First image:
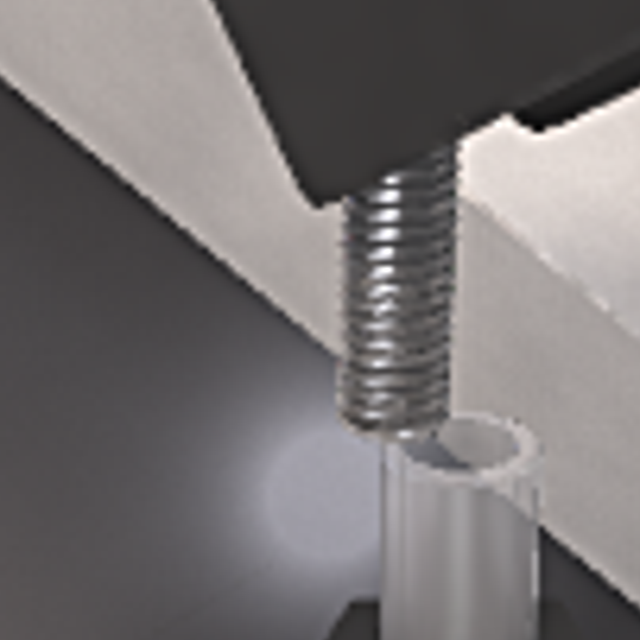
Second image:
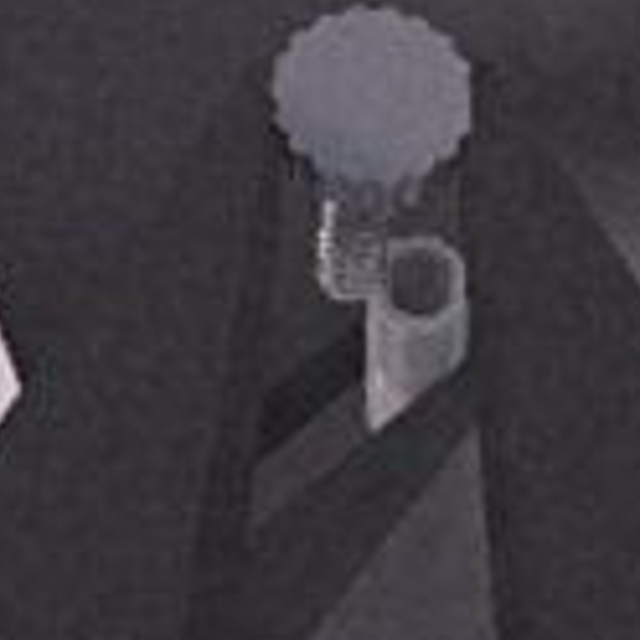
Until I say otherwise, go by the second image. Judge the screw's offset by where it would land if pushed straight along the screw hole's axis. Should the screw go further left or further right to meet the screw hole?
right
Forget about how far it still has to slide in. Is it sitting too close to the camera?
Yes
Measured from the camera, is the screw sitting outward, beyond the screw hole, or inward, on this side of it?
Inward
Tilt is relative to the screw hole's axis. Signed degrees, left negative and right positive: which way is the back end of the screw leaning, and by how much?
+3°
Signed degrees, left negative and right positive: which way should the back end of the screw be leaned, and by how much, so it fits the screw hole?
-3°
